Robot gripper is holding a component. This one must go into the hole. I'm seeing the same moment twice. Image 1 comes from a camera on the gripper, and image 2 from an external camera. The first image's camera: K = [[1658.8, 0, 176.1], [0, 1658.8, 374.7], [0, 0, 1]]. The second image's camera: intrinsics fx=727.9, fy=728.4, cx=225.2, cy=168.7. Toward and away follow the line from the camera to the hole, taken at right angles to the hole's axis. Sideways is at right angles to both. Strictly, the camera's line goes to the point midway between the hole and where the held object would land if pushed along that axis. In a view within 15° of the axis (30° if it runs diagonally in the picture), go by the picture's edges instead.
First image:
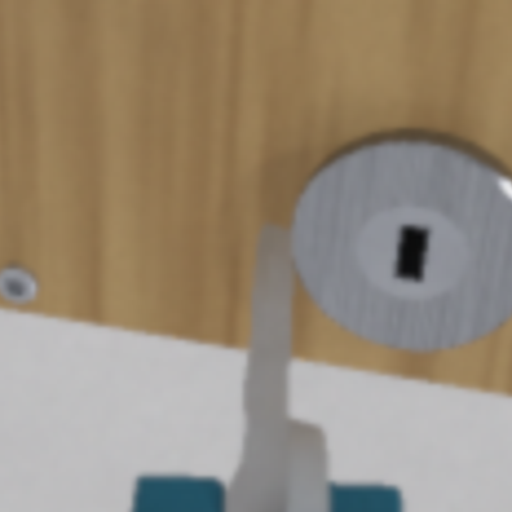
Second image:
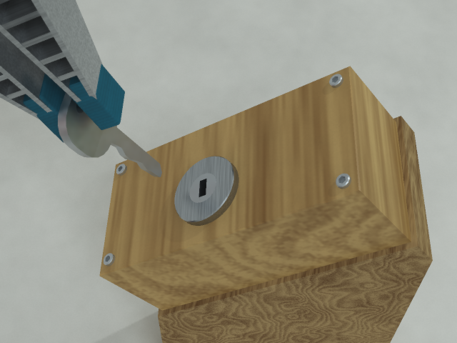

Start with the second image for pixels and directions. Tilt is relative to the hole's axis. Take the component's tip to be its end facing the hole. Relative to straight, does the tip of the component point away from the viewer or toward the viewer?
away

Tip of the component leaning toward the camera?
No

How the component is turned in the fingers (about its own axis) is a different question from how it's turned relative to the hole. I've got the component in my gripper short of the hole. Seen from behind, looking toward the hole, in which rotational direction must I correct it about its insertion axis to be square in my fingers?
Counter-clockwise

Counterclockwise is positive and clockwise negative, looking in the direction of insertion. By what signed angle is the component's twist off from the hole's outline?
-18°

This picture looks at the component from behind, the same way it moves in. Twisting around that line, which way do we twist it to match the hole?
Counterclockwise.

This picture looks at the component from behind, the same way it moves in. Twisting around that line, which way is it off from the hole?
Clockwise.

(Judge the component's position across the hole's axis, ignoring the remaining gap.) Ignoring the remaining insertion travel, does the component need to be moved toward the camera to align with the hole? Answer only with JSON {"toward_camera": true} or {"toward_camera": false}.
{"toward_camera": true}

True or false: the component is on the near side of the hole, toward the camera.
False

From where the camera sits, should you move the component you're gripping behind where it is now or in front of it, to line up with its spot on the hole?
In front
